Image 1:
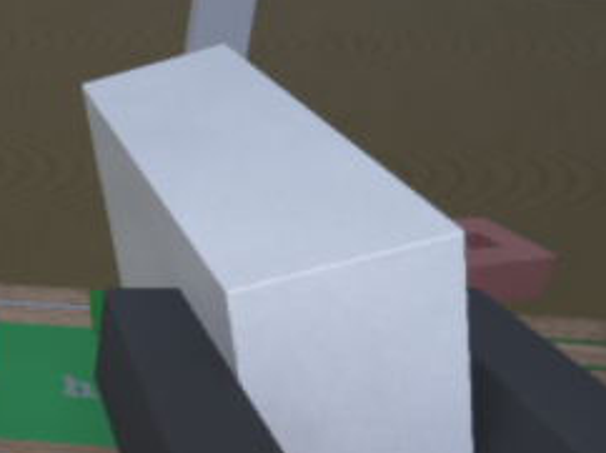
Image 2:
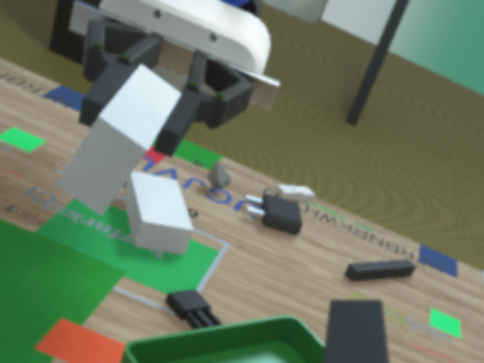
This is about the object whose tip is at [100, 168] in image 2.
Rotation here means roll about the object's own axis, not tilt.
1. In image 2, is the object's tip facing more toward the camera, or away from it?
Toward

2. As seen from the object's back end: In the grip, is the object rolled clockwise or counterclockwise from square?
Counterclockwise
